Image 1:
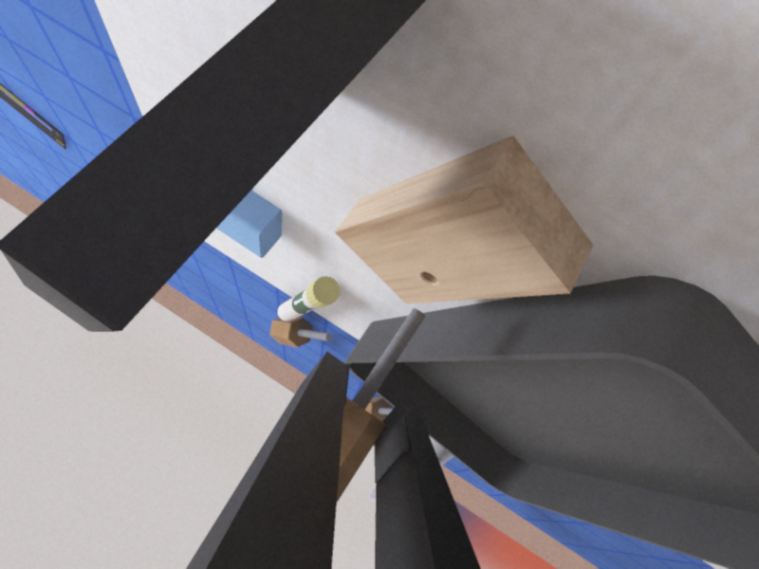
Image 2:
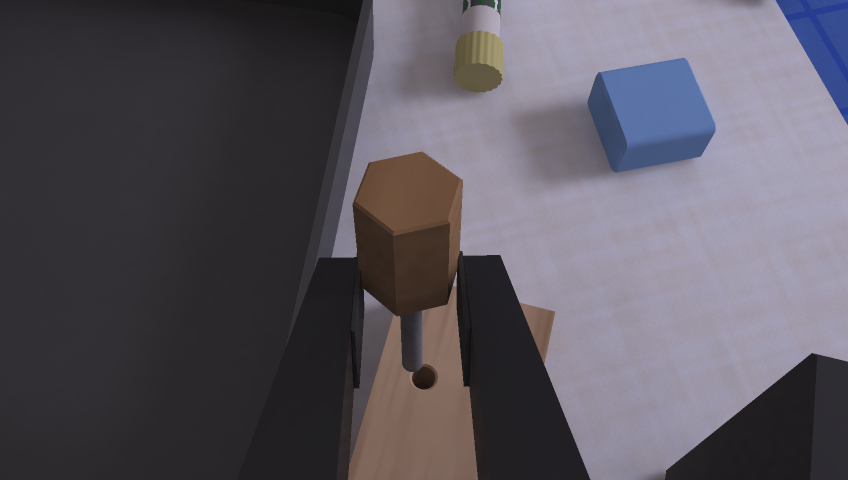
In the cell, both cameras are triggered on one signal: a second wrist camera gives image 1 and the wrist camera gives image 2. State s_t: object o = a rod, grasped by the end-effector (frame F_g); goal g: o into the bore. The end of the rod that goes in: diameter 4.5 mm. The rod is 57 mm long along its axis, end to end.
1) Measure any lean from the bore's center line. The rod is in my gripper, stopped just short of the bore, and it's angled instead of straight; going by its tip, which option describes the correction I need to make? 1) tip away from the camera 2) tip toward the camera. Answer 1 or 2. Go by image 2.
1
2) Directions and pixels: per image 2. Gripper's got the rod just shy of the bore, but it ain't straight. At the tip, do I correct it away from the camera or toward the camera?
Away
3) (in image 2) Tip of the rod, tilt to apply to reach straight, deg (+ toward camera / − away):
-11°
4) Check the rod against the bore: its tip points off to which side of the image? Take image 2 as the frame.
Right
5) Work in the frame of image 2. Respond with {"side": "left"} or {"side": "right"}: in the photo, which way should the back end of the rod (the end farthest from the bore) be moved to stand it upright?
{"side": "right"}
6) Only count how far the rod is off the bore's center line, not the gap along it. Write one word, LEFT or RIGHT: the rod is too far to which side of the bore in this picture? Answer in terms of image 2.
LEFT
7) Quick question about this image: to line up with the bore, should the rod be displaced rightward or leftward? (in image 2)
It should be displaced rightward.
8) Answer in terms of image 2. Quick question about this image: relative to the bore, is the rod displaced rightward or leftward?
It's displaced leftward.
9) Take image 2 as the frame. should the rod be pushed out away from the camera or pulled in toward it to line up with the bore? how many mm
pushed out away from the camera, 0.6 mm
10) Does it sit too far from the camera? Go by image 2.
No.
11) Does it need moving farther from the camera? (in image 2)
Yes.
